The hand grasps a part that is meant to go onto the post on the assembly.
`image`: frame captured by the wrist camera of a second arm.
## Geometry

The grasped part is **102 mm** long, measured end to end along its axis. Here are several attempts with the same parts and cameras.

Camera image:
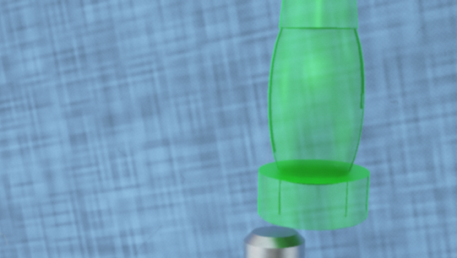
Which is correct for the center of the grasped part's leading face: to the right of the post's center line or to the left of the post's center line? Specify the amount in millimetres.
right, 8.9 mm
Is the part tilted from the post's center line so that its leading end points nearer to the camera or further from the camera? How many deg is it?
further, 4°
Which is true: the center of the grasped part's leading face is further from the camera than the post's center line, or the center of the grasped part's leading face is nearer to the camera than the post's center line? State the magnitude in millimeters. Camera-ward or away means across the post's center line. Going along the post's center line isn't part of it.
further, 0.4 mm
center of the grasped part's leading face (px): (312, 213)
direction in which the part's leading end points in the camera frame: [-0.01, 0.96, 0.27]

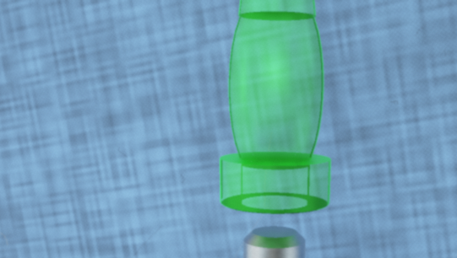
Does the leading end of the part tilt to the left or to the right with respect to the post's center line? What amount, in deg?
0°
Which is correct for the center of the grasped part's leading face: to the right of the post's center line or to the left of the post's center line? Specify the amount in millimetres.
0.0 mm
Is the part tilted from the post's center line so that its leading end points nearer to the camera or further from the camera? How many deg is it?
0°
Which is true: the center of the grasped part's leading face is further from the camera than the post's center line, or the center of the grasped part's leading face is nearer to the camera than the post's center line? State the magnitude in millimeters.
0.0 mm
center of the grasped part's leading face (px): (274, 202)
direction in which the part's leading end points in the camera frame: [-0.01, 0.98, 0.20]

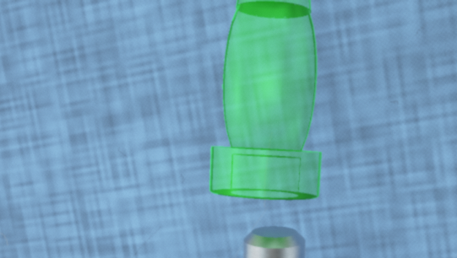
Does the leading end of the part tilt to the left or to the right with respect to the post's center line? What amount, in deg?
left, 2°
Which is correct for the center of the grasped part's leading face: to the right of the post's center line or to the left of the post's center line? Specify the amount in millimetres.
left, 2.5 mm
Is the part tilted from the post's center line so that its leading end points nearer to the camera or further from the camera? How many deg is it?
nearer, 5°
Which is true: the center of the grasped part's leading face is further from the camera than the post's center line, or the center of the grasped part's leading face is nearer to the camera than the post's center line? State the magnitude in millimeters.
0.0 mm
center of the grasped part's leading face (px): (264, 193)
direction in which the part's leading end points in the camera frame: [-0.05, 0.99, 0.11]
